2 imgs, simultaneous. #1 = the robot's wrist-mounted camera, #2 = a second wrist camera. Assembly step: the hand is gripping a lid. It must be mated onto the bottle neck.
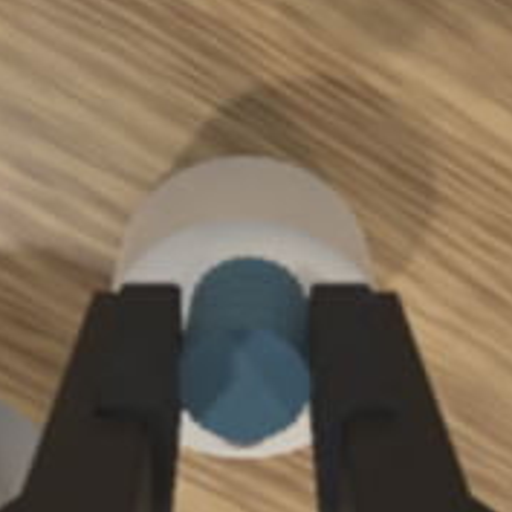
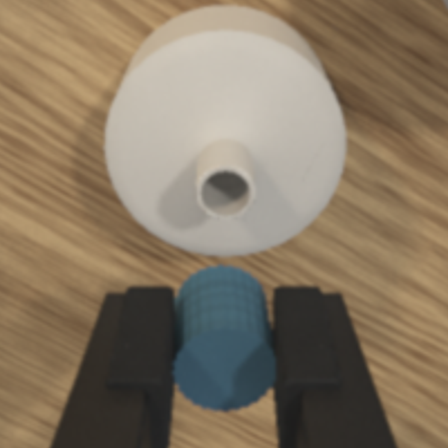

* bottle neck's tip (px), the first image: x=243, y=425
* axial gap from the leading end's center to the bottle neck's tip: 2 mm
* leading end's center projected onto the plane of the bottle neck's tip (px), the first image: x=249, y=302
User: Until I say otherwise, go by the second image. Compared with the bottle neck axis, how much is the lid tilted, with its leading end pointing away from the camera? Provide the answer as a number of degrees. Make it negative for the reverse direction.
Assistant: -2
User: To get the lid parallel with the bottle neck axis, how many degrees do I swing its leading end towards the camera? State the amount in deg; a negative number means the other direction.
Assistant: -2
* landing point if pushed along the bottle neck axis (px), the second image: x=220, y=300
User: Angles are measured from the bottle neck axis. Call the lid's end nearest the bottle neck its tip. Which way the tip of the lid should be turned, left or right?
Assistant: It should be turned to the right.
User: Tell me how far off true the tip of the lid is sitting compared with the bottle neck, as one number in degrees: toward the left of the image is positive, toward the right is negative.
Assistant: 2°
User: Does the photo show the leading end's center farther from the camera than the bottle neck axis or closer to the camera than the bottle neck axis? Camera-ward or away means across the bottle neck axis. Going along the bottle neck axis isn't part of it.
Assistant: farther
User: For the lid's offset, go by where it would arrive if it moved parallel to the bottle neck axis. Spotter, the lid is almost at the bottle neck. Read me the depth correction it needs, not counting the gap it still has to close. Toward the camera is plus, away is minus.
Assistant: +21 mm
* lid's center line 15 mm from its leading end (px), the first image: x=244, y=369
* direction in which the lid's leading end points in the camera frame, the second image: [-0.04, -0.41, 0.91]
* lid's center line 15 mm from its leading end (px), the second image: x=224, y=356
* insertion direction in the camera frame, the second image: [0.00, -0.38, 0.92]
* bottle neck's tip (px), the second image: x=225, y=193
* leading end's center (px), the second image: x=220, y=304
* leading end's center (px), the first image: x=249, y=308
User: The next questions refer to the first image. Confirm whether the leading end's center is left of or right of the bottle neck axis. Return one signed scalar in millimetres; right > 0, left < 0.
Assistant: 1
